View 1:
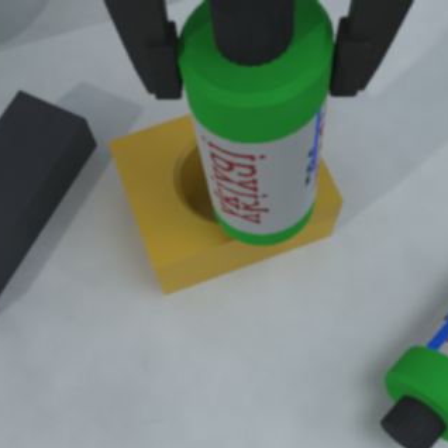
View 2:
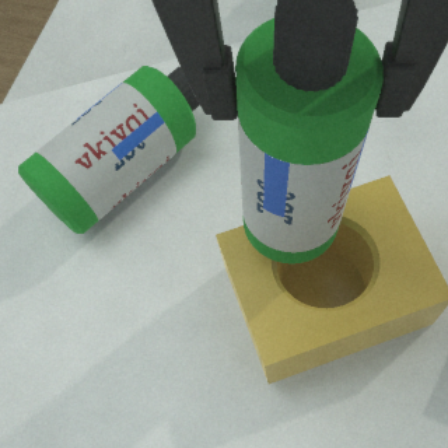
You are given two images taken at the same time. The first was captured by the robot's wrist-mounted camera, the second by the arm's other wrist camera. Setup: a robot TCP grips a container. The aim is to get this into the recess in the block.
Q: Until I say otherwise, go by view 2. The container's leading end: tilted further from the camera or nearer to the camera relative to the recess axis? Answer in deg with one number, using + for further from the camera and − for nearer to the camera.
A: +1
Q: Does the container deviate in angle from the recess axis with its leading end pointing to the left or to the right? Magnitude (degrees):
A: Left, 4°
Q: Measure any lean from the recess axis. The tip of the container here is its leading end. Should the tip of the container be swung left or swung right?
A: It should be swung right.
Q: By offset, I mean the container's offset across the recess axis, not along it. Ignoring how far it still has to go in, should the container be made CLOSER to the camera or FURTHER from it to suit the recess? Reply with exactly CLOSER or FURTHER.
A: CLOSER
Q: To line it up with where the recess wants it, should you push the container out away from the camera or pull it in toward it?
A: Pull in
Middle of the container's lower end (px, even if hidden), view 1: (263, 202)
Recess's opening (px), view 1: (227, 174)
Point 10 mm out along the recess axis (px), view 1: (226, 158)
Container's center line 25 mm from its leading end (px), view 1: (261, 160)
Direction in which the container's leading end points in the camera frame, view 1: [0.12, 0.27, 0.96]
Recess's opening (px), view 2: (325, 260)
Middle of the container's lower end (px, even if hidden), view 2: (290, 223)
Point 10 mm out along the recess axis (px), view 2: (327, 247)
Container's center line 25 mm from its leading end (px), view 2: (295, 182)
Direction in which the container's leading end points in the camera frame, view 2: [-0.03, 0.29, 0.96]
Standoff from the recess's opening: 0.37 cm
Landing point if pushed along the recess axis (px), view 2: (290, 228)
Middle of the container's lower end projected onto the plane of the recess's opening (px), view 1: (263, 208)
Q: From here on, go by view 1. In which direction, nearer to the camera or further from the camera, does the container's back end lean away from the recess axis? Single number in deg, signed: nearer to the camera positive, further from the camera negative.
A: -1
